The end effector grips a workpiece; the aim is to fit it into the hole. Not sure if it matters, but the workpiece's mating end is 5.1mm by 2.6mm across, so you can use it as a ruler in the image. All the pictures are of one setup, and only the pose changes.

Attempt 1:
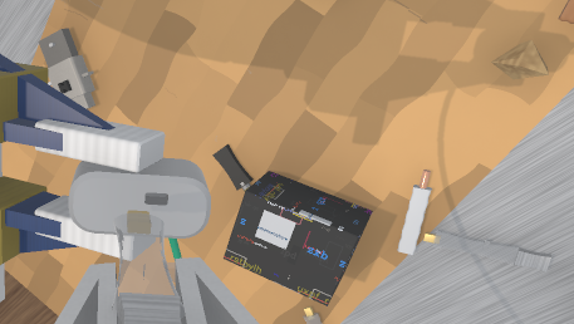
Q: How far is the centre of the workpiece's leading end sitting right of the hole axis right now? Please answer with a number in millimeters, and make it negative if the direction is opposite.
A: -4.5
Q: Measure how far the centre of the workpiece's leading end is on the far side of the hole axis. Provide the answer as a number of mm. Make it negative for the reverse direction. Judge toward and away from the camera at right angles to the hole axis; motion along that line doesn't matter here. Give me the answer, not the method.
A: 2.0
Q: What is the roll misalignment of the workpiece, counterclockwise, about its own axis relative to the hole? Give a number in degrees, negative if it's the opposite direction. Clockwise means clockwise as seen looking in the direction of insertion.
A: -1
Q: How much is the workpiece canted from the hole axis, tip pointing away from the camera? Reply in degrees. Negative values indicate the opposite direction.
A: 5
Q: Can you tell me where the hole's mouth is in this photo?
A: (156, 199)
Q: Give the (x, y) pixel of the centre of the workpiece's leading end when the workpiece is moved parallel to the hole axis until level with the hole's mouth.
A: (137, 207)
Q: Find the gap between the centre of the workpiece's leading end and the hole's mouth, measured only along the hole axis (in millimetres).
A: 5.1 mm

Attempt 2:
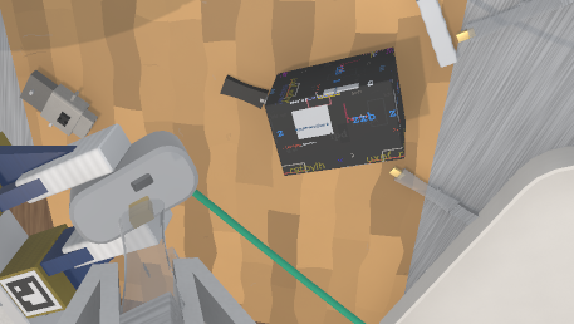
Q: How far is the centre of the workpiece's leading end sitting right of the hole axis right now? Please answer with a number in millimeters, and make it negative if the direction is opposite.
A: -1.7
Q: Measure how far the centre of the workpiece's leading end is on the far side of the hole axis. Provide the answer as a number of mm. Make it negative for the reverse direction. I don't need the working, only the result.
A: 0.5
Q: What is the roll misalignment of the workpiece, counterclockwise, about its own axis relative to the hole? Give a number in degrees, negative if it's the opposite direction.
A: -1
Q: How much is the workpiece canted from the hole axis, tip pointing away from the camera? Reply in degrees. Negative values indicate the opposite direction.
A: 1
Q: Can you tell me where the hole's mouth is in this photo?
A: (142, 182)
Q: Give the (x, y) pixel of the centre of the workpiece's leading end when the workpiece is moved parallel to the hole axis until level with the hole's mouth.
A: (135, 186)
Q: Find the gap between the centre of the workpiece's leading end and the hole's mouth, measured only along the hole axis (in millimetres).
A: 12.8 mm

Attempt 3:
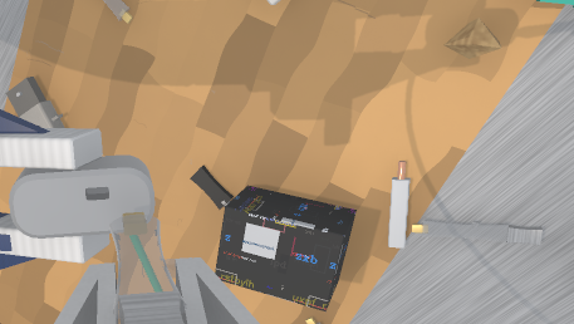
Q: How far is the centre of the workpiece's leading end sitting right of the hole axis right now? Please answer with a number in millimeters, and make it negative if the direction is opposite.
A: 8.3
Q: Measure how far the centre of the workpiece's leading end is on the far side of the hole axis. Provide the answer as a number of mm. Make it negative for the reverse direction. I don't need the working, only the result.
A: 5.2
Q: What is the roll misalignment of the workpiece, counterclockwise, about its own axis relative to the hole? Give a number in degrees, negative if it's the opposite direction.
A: 0
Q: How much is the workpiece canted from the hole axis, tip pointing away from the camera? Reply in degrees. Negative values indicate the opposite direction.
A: 1
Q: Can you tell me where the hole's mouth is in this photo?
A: (97, 193)
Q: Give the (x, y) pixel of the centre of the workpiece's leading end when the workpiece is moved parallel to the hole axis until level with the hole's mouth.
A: (133, 214)
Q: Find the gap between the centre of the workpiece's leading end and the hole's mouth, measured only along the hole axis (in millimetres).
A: 2.6 mm

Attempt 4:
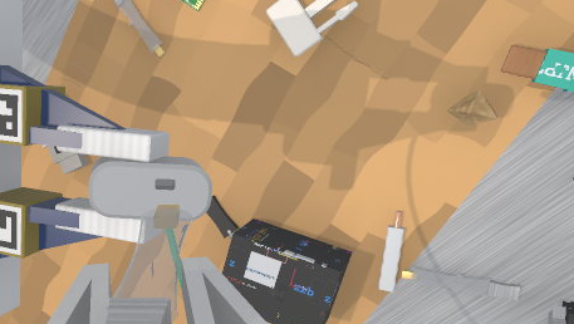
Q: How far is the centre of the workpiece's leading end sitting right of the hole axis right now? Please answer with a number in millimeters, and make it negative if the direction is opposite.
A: -1.4
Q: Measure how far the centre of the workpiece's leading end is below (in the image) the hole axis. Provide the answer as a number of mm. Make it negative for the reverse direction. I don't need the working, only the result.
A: 0.6
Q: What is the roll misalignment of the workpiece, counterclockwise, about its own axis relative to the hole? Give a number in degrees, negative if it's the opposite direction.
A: 7
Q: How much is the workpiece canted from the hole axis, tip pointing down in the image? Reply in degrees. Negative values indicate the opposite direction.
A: -6
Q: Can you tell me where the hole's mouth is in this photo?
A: (165, 184)
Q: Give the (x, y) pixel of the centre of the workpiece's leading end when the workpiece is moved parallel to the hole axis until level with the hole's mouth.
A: (160, 186)
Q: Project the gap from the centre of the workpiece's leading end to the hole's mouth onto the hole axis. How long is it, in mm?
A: Hard to tell when looking along the axis: probably 20 to 38 mm. A look from the side would settle it.

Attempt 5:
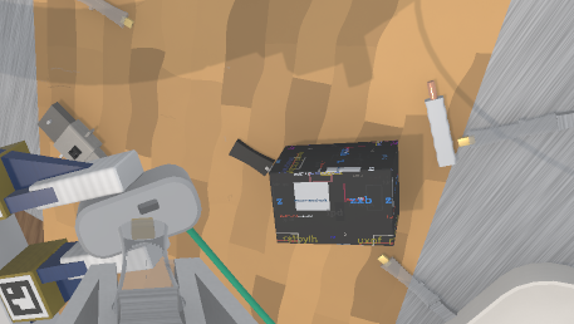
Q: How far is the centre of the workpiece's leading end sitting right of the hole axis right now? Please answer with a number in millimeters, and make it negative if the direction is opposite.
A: -2.1
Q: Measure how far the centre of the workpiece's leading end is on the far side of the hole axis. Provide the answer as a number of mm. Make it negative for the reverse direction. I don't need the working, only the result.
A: -2.3
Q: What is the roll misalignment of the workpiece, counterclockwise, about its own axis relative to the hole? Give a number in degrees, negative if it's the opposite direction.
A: -16
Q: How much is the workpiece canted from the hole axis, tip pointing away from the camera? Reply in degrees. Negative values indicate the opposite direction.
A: 4
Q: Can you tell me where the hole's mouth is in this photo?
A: (148, 206)
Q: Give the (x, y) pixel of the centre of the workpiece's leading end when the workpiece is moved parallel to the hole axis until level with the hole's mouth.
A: (139, 199)
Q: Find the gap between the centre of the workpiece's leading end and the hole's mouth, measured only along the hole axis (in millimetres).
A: 19.3 mm

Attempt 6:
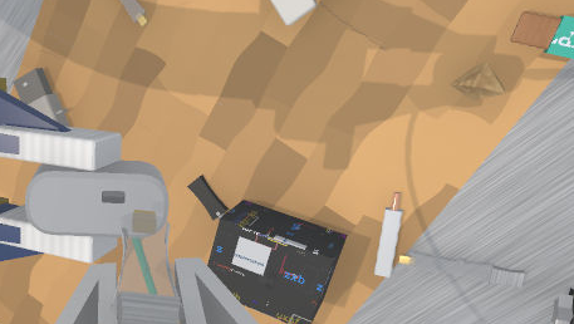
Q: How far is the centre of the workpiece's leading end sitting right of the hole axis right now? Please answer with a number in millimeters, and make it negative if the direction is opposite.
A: 6.9
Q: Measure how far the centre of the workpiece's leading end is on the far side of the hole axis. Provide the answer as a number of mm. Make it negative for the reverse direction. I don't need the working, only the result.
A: 3.8
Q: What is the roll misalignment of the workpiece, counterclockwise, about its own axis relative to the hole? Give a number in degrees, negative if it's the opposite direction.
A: -4
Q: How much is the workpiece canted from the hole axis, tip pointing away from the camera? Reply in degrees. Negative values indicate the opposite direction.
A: 0
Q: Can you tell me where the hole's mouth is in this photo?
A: (113, 197)
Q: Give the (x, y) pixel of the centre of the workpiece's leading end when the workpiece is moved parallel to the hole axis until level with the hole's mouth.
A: (143, 210)
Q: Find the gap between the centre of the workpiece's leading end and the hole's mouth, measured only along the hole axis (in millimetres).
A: 4.3 mm

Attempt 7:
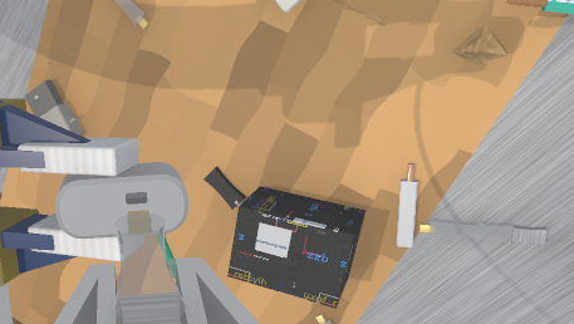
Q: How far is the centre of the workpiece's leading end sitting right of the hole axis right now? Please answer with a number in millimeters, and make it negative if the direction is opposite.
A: 0.0
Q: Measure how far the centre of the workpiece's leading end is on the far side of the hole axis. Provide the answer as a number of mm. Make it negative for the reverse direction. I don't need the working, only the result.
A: 0.0
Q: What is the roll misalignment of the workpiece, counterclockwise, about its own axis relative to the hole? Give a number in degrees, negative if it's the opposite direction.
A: 0
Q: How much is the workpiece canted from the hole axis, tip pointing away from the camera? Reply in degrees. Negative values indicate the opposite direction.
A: 0
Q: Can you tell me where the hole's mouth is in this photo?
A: (136, 198)
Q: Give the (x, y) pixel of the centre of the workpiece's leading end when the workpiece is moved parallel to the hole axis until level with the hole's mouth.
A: (136, 198)
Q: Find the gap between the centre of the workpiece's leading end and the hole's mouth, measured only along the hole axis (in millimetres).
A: 15.1 mm

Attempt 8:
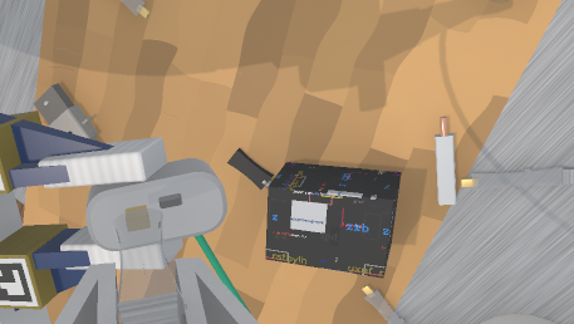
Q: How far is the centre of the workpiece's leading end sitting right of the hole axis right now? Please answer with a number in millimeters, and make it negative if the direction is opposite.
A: -8.3
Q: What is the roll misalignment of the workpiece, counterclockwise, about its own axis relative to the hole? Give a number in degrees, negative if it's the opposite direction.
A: 0
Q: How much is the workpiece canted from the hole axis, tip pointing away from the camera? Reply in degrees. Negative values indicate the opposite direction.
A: -1
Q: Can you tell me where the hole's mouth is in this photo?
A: (170, 201)
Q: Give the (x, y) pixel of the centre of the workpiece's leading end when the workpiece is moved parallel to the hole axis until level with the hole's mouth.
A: (135, 205)
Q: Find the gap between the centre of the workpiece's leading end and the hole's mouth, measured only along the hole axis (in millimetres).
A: 5.2 mm
